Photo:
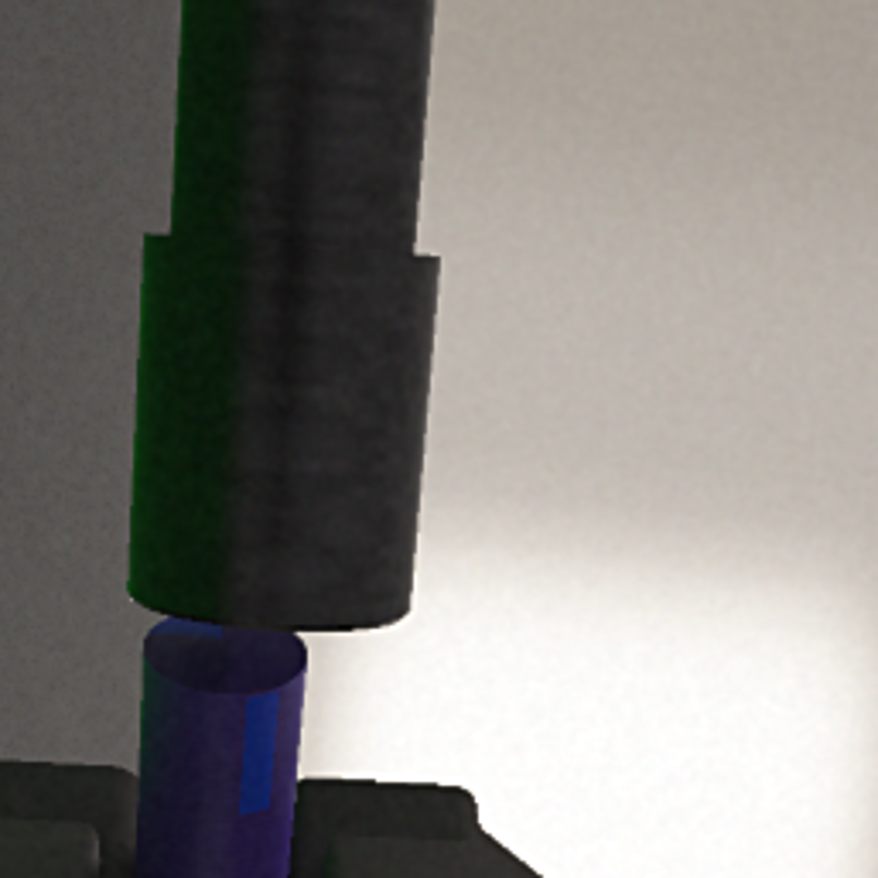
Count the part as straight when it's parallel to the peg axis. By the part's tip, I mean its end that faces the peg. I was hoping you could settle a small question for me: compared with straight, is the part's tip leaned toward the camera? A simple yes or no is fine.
Yes
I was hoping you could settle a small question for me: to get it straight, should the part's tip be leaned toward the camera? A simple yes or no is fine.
No
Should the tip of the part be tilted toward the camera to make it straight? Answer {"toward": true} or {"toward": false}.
{"toward": false}
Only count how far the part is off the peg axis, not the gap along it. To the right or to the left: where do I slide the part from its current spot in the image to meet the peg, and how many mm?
To the left, 2 mm
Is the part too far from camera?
No
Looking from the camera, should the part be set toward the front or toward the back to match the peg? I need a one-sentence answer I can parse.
It should be set toward the back.
